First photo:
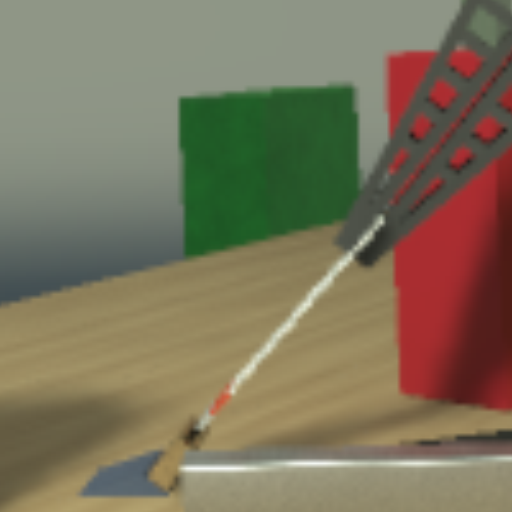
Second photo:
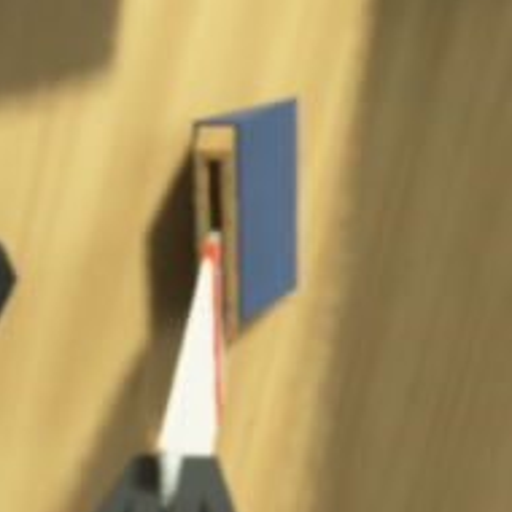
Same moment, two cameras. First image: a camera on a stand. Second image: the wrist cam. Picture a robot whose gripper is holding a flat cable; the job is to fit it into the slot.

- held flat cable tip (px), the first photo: [203, 420]
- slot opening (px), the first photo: [194, 433]
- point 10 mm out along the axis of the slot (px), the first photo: [223, 397]
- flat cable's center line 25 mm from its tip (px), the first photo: [278, 334]
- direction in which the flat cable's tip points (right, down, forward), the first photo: [-0.64, 0.76, 0.14]
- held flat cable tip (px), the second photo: [217, 314]
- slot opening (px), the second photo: [215, 250]
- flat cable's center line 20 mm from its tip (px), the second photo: [203, 380]
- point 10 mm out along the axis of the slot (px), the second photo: [211, 277]
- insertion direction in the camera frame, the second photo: [0.00, -0.47, 0.88]
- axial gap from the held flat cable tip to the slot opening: 1.7 mm
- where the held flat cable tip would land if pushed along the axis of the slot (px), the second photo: [217, 309]
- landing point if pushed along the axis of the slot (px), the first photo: [198, 426]
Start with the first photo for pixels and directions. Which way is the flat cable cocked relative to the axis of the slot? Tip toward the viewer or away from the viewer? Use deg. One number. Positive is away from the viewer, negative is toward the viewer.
-1.8
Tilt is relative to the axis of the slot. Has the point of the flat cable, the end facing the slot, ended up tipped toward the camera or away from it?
Toward the camera
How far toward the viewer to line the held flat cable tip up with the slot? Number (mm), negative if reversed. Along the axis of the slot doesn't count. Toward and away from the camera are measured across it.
8.8
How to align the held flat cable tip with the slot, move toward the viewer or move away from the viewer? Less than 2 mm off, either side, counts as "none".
toward
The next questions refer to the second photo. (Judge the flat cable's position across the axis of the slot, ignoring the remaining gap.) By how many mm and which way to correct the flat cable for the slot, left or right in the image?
1.3 mm left
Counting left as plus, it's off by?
-1.3 mm
